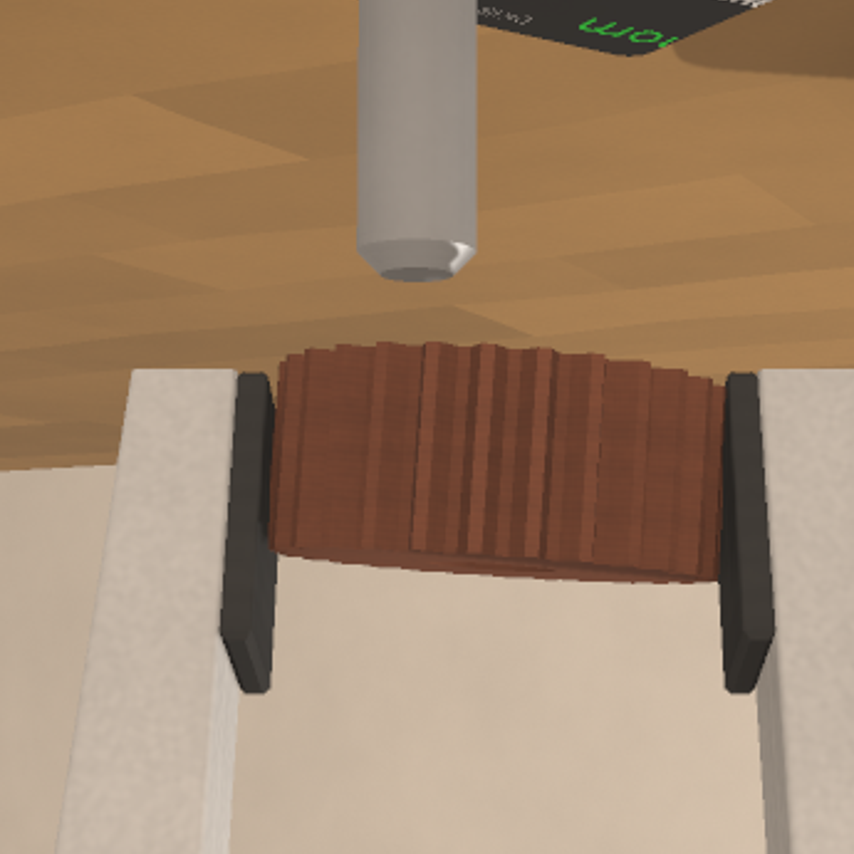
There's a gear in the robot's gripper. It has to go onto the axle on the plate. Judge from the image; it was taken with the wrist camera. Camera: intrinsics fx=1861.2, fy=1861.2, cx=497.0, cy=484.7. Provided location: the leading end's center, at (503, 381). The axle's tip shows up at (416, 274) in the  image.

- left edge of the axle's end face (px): (380, 274)
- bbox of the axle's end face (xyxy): [380, 267, 452, 282]
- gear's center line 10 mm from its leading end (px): (494, 521)
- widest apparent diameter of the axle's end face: 72 px
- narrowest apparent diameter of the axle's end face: 15 px
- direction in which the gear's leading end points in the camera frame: [0.07, -0.99, 0.09]
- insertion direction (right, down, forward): [0.00, -1.00, 0.09]
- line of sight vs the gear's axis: 82°
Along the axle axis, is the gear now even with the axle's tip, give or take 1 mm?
no
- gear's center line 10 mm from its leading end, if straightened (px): (503, 521)
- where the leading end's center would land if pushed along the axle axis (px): (503, 257)
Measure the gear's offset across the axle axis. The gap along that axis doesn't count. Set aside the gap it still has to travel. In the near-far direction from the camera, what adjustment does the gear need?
Move it farther from the camera.
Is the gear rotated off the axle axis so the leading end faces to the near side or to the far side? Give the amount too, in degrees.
0°
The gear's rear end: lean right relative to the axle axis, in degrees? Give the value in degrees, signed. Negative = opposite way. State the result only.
-4
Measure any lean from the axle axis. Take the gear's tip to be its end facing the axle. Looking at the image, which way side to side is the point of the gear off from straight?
Right
